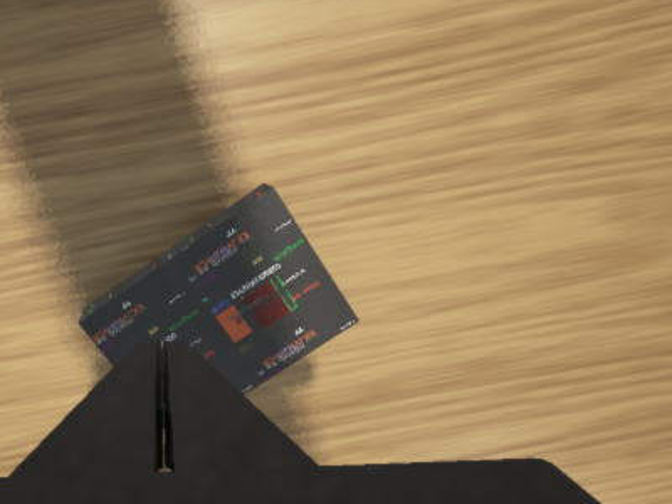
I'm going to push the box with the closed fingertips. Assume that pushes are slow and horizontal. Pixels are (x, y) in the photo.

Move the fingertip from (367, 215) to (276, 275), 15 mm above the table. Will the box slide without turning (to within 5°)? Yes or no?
Yes
